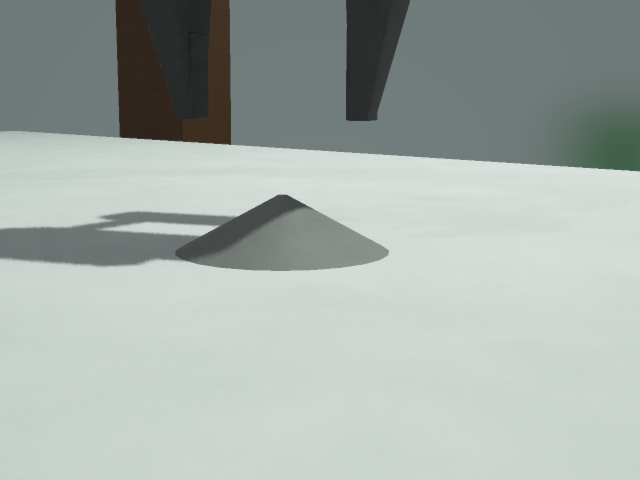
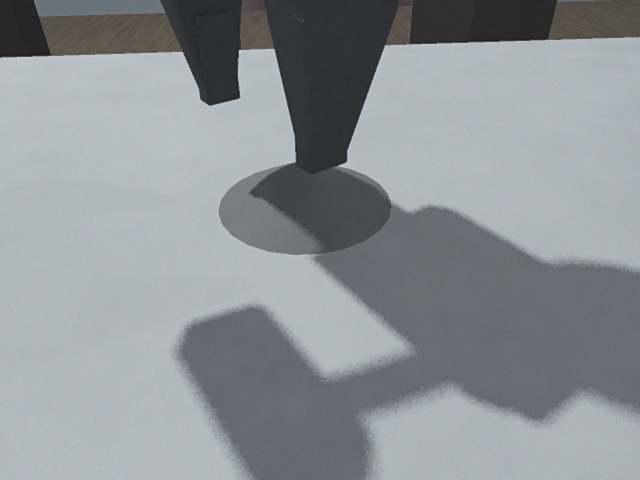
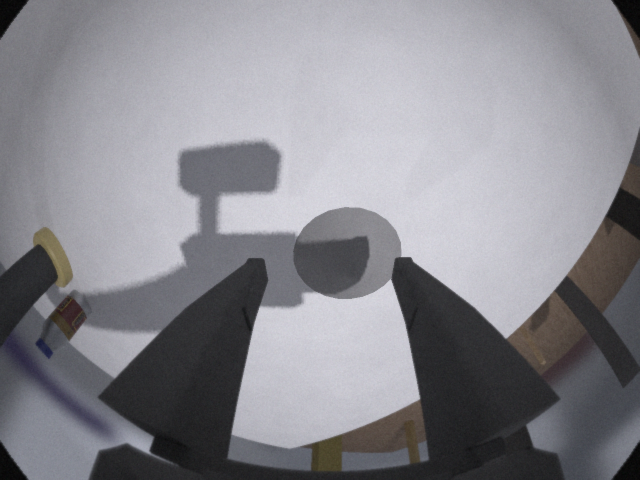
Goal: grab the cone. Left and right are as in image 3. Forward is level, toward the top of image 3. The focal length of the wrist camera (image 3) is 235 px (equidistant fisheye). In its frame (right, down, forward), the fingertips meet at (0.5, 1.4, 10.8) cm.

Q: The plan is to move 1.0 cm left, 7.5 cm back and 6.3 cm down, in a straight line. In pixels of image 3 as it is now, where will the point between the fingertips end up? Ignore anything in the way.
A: (315, 296)

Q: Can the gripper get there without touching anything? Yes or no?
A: No

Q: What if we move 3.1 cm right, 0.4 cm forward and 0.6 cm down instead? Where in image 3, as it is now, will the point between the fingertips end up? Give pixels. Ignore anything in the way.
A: (392, 255)

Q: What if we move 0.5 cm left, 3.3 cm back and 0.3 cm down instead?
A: (319, 313)
